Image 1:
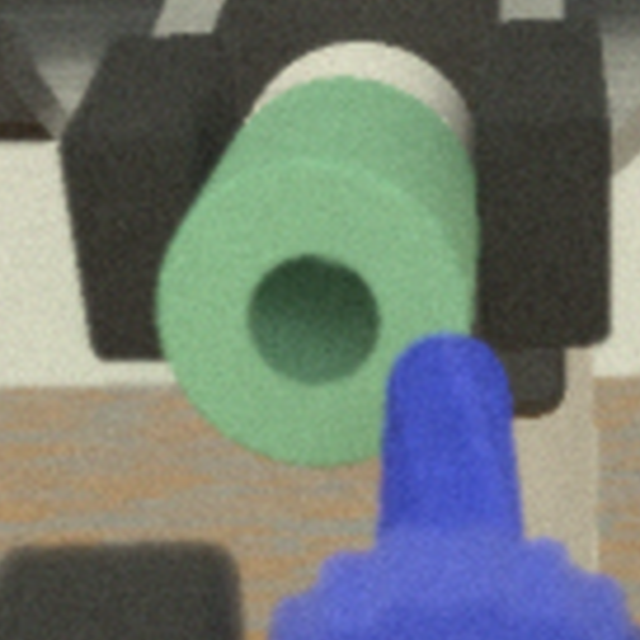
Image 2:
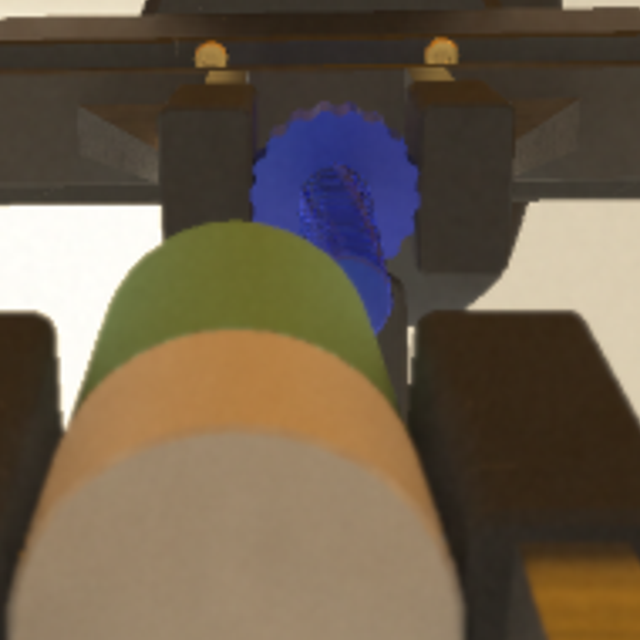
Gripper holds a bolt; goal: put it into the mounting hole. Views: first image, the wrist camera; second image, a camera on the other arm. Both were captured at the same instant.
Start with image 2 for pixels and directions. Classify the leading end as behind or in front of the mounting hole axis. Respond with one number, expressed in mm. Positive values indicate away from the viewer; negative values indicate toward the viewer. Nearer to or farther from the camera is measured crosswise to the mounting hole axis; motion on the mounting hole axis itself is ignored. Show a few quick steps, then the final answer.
Leading end at (345,301), mounting hole at (235,356)
Gap along the axis ≈ 9.8 mm
Pushed straight in, it lands at (354,332)
Its miss has a component of 6.9 px toward the viewer
Scale that way ≈ 12.47 px/mm
Offset = 6.9 / 12.47 = 0.6 mm
Answer: -0.6

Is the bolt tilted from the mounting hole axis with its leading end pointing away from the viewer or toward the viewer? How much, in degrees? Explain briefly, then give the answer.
Leading end at (345,301)
50 mm back along its center line: (333,186)
If it were straight, that would be at (315,197)
The difference has a component of 8.5 px toward the viewer
At about 8.64 px/mm, that's 8.5 / 8.64 = 1.0 mm
Its tail end leans asin(1.0 / 50) = 1° that way, so its leading end points away from the viewer
Answer: 1° away

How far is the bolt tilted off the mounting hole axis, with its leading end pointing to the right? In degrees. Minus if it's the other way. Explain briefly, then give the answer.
Leading end at (345,301)
50 mm back along its center line: (333,186)
If it were straight, that would be at (315,197)
The difference has a component of 19.7 px to the right
At about 8.66 px/mm, that's 19.7 / 8.66 = 2.3 mm
Its tail end leans asin(2.3 / 50) = 3° that way, so its leading end points to the left
Answer: -3

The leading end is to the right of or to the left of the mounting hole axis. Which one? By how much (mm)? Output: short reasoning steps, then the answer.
Leading end at (345,301), mounting hole at (235,356)
Gap along the axis ≈ 9.8 mm
Pushed straight in, it lands at (354,332)
Its miss has a component of 121.3 px to the right
Scale that way ≈ 12.93 px/mm
Offset = 121.3 / 12.93 = 9.4 mm
Answer: 9.4 mm right
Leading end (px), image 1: (446,389)
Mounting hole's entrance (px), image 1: (313,320)
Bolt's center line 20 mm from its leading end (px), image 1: (450,513)
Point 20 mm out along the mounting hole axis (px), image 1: (282,417)
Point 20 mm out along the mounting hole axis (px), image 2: (235,295)
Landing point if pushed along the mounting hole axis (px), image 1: (451,344)
